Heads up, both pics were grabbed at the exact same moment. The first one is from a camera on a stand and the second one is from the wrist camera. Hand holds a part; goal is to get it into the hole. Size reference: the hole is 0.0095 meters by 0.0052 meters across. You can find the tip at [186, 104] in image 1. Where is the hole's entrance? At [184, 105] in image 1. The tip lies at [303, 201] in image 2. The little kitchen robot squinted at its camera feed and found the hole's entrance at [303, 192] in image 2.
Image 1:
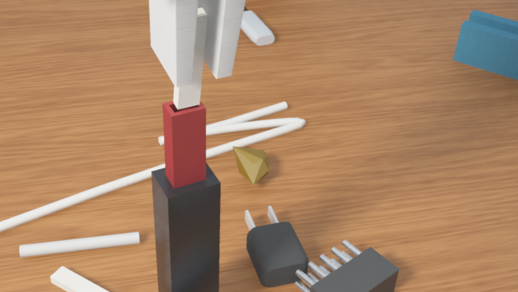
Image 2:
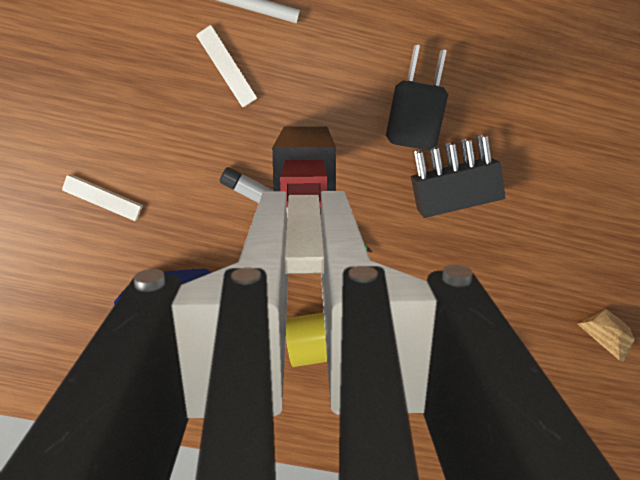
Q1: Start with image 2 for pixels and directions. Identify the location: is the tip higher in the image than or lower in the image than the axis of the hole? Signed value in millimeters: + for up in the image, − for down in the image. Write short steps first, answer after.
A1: Tip at [303, 201], hole at [303, 192]
Gap along the axis ≈ 2.0 mm
Pushed straight in, it lands at [303, 199]
Its miss has a component of 7.3 px down in the image
Scale that way ≈ 3.44 px/mm
Offset = 7.3 / 3.44 = 2.1 mm
So: -2.1
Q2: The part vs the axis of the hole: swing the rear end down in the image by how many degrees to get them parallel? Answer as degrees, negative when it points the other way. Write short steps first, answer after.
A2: Tip at [303, 201]
30 mm back along its center line: [304, 248]
If it were straight, that would be at [302, 229]
The difference has a component of 19.0 px down in the image
At about 4.17 px/mm, that's 19.0 / 4.17 = 4.6 mm
Its rear end leans asin(4.6 / 30) = 9° that way, so its tip points up in the image
So: -9
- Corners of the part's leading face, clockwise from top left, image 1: [175, 103], [194, 99], [197, 104], [178, 109]
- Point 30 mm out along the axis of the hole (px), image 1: [182, 31]
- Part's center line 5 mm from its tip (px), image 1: [187, 93]
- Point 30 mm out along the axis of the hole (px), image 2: [302, 218]
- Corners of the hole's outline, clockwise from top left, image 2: [286, 183], [320, 183], [320, 201], [287, 201]
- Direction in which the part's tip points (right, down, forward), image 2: [-0.03, -0.43, 0.90]
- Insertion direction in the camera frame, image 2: [-0.02, -0.29, 0.96]
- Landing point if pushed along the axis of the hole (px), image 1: [186, 108]
